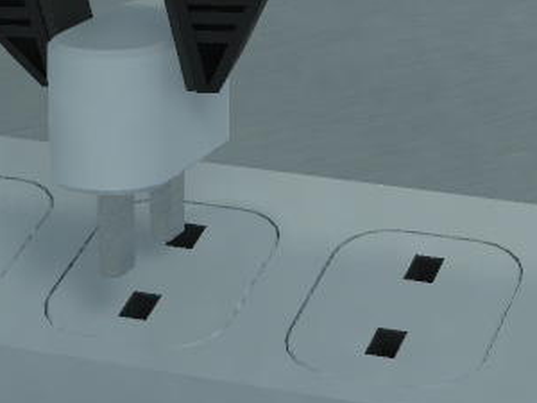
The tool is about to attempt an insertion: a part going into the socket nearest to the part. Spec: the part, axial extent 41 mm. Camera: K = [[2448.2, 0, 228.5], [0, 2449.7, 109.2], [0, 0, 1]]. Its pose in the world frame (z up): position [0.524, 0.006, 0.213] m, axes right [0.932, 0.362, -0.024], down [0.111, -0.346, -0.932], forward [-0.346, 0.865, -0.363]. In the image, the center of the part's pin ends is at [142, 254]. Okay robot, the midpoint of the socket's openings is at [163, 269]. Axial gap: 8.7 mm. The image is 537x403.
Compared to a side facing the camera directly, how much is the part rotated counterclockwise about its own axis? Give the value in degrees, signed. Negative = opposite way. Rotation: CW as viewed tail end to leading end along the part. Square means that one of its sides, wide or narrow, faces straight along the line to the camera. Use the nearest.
-24

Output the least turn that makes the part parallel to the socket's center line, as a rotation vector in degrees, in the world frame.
[18, 1, 0]

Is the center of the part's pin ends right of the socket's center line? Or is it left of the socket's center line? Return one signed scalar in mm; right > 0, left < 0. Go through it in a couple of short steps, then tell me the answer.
Leading end at [142, 254], socket at [163, 269]
Gap along the axis ≈ 8.7 mm
Pushed straight in, it lands at [148, 294]
Its miss has a component of 18.3 px left
Scale that way ≈ 5.65 px/mm
Offset = 18.3 / 5.65 = 3.2 mm
So: -3.2

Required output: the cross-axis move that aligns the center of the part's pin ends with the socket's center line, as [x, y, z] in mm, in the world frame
[-0.2, 7.5, 1.4]

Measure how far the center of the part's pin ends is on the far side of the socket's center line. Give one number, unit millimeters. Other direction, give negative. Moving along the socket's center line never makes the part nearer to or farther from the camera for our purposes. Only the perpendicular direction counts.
-6.9

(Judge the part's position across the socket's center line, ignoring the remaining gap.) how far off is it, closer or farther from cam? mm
closer, 6.9 mm

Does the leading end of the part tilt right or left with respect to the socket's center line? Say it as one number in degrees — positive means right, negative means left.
-7

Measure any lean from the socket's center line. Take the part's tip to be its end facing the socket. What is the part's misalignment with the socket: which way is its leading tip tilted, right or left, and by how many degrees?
Left, 7 degrees

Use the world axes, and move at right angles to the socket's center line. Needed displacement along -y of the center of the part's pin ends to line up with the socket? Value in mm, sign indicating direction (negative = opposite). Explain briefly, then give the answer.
Move right ≈ 3.2 mm, along [0.90, 0.44, 0.08]
Move farther from the camera ≈ 6.9 mm, along [-0.45, 0.88, 0.17]
y: 3.2 × 0.44 + 6.9 × 0.88 = 7.5 mm
So: -7.5

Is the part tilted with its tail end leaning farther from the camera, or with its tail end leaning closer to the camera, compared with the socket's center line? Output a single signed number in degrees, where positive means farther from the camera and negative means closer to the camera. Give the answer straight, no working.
+17

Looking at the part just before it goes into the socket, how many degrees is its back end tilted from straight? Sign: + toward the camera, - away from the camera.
-17°

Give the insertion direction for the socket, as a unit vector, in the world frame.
[0.00, 0.19, -0.98]

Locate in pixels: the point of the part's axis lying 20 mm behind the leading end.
[141, 143]

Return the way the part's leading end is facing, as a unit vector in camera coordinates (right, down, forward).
[0.00, 0.97, 0.25]

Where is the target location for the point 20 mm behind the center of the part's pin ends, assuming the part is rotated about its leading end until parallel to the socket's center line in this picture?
[129, 157]

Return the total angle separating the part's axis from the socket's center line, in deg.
18
